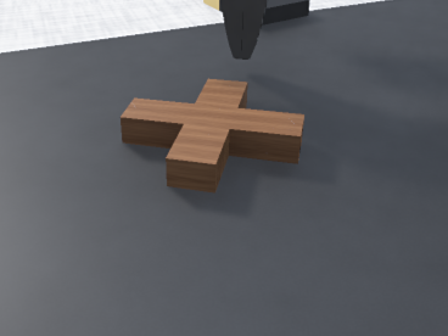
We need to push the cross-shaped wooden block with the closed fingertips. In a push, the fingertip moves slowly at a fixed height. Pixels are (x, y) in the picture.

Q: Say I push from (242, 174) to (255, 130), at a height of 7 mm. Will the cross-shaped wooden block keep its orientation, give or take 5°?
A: No.
